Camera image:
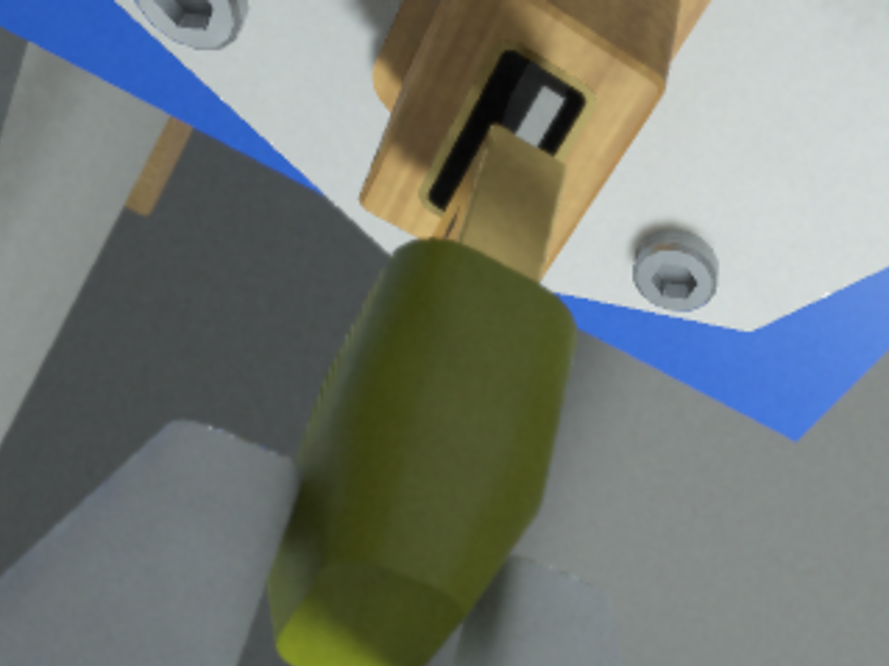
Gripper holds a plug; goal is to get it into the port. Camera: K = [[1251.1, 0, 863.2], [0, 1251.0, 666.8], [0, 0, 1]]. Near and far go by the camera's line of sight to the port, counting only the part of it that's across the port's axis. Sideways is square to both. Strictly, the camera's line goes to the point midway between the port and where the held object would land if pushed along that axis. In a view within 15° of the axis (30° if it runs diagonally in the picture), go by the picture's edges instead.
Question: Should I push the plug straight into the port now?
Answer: Yes. It's lined up and straight, so push it straight in.
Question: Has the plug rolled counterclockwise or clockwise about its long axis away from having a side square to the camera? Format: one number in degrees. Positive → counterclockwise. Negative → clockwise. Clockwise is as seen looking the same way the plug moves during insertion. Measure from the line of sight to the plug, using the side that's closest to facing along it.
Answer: -10
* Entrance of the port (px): (504, 150)
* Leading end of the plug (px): (490, 216)
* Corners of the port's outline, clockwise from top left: (506, 44), (590, 97), (502, 242), (424, 200)
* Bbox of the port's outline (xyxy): [424, 44, 590, 242]
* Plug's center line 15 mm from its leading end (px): (436, 399)
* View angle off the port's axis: 37°
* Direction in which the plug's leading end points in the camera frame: [0.02, -0.83, 0.56]
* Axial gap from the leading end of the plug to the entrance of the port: 6.0 mm
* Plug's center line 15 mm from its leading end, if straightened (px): (436, 399)
